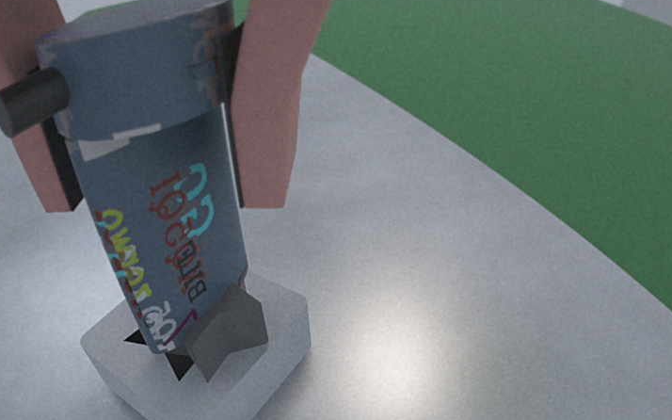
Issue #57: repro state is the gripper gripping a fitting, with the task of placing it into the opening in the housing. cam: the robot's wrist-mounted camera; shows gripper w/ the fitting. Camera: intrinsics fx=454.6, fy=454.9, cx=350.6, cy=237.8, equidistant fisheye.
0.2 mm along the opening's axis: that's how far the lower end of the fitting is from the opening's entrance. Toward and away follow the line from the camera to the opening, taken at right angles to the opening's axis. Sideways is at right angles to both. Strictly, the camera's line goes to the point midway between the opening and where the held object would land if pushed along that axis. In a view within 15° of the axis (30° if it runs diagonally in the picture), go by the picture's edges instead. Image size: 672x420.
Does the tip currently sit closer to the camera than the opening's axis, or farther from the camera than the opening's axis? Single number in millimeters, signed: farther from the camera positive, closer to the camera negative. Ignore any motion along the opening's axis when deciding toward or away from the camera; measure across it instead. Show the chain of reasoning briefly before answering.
Tip at [211, 334], opening at [189, 322]
Gap along the axis ≈ 0.2 mm
Pushed straight in, it lands at [211, 334]
Its miss has a component of 19.1 px closer to the camera
Scale that way ≈ 3.25 px/mm
Offset = 19.1 / 3.25 = 5.9 mm
So: -5.9
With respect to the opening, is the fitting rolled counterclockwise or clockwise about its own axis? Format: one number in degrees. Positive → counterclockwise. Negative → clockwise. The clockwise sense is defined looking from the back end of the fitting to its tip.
+3
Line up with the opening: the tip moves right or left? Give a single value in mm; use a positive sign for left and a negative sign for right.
+3.9
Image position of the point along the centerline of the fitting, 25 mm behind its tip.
[184, 246]
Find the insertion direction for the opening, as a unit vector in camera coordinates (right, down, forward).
[0.00, 0.78, 0.62]
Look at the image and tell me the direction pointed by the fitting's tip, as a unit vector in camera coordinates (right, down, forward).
[0.00, 0.78, 0.62]
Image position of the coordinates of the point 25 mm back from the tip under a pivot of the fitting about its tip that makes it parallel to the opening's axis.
[184, 246]
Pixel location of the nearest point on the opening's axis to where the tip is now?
[189, 321]
